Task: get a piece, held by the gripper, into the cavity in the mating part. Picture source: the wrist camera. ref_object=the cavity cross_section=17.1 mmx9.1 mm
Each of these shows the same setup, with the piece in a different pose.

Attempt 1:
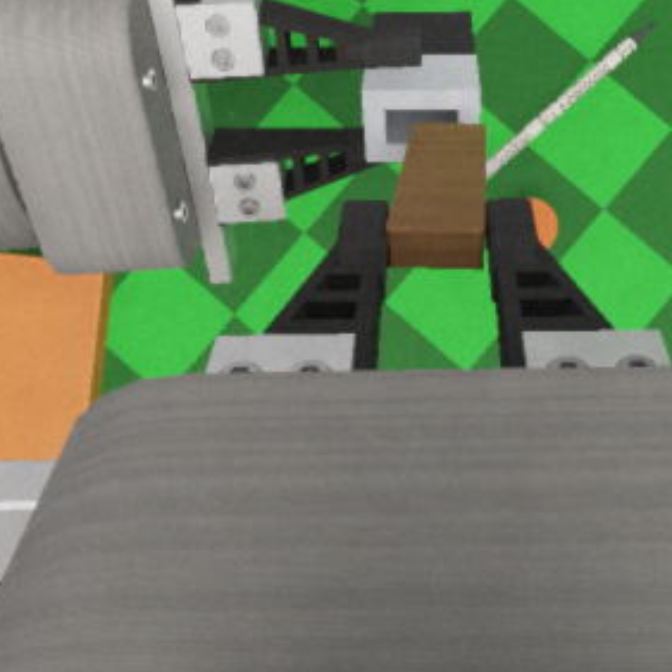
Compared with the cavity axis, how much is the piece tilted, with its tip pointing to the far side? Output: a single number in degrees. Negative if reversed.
9.2
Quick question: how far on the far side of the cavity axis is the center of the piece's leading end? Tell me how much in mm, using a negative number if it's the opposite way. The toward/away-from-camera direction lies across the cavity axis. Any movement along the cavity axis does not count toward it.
-5.9
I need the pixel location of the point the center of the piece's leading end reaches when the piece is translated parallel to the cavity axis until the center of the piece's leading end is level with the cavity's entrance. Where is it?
(448, 104)

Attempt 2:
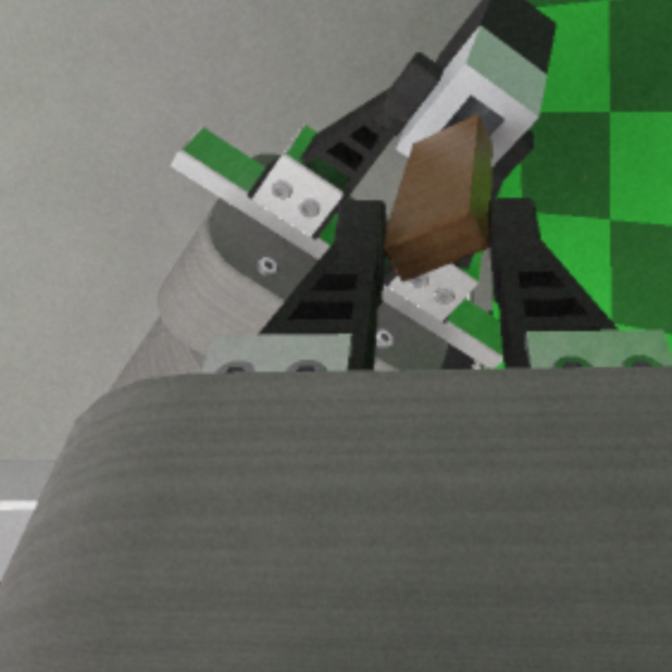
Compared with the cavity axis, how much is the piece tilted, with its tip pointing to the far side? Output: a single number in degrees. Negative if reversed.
13.6
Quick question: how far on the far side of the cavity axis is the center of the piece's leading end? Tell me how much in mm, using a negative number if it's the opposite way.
1.9
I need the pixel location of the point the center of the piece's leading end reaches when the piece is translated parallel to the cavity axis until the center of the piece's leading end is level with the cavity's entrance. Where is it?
(454, 138)

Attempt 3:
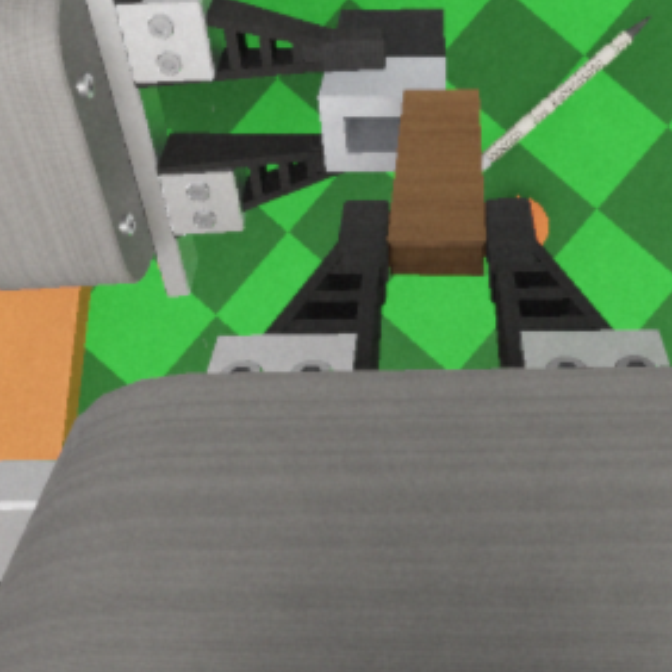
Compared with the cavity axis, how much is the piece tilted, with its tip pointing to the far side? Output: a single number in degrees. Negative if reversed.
-2.0
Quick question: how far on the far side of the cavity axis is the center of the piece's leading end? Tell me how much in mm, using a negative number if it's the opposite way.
-10.2
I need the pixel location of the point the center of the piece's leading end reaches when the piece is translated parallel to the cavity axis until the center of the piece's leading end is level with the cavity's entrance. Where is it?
(441, 96)

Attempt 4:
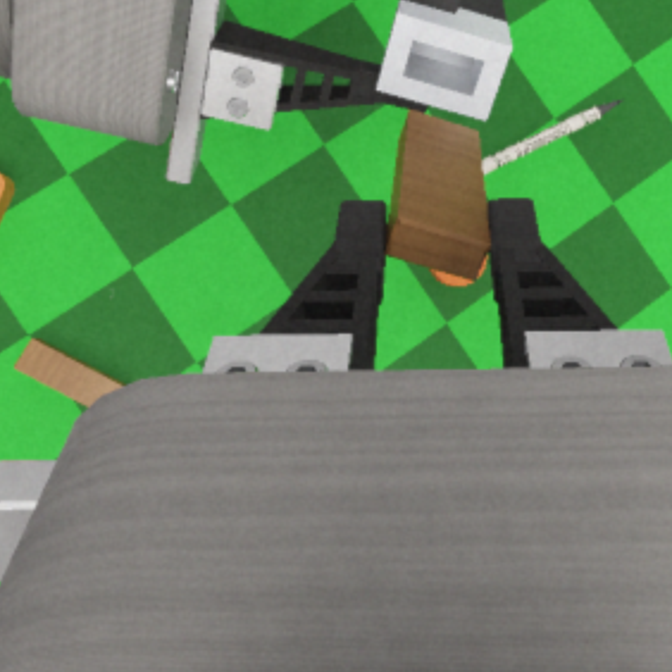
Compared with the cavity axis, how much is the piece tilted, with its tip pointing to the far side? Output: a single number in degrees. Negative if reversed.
2.4
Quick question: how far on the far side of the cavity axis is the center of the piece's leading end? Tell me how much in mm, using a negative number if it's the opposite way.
7.6
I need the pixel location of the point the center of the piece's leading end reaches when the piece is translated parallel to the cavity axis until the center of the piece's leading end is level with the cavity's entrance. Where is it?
(440, 99)

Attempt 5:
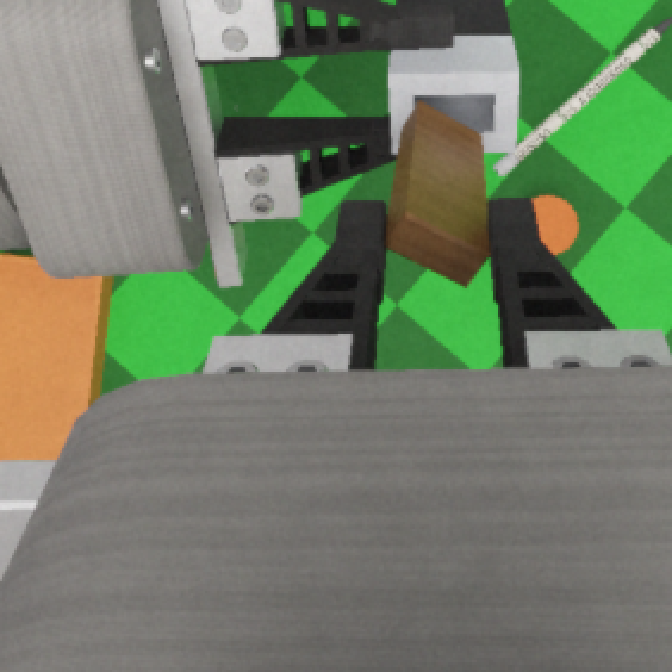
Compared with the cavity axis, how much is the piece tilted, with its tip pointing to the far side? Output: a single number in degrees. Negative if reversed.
6.6
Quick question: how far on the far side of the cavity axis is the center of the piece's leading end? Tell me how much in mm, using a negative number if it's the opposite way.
3.2
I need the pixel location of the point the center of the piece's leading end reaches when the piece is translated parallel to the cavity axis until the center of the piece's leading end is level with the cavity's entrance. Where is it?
(442, 128)

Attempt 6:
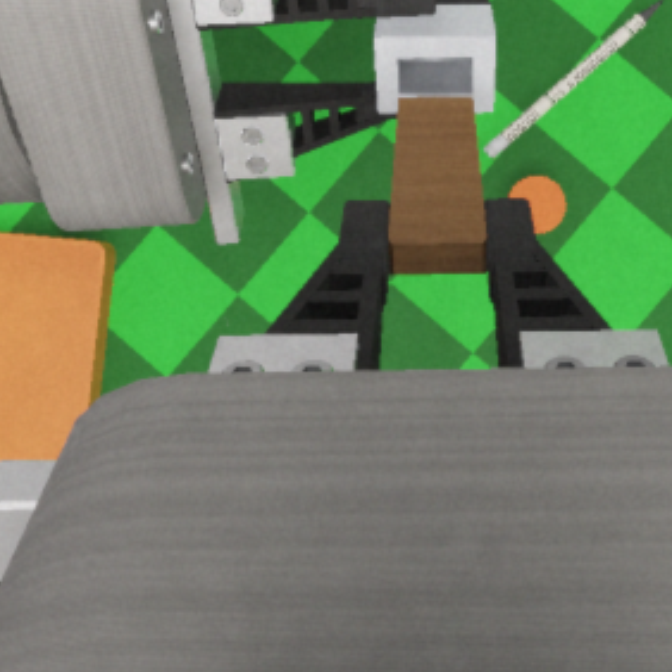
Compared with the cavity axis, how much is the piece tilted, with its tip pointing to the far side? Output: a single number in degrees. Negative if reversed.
0.0
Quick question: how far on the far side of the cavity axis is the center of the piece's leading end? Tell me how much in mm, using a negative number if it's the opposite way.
0.0
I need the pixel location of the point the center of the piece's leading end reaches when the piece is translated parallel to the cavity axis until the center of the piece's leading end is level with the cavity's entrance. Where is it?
(435, 76)

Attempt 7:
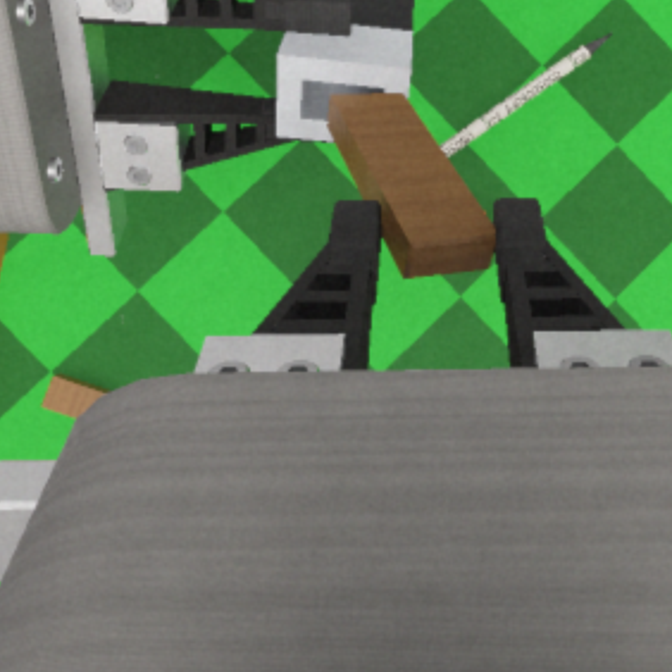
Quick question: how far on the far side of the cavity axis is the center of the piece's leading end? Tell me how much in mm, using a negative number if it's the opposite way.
-1.3
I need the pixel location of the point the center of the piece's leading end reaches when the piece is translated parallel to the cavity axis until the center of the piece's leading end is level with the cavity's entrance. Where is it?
(365, 102)

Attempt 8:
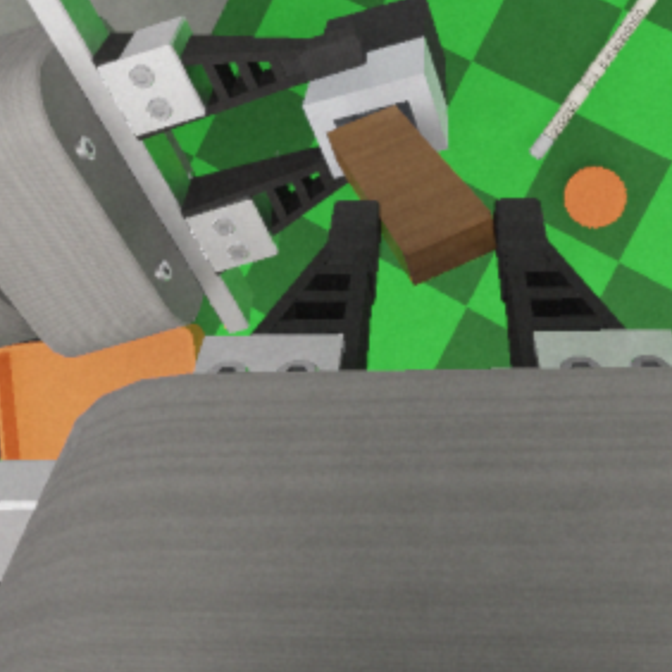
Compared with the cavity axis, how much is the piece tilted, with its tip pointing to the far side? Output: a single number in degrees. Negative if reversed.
8.8
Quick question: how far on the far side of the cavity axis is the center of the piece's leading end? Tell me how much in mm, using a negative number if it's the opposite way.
-1.9
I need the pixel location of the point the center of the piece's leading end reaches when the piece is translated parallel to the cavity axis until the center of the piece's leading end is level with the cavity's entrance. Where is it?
(366, 118)
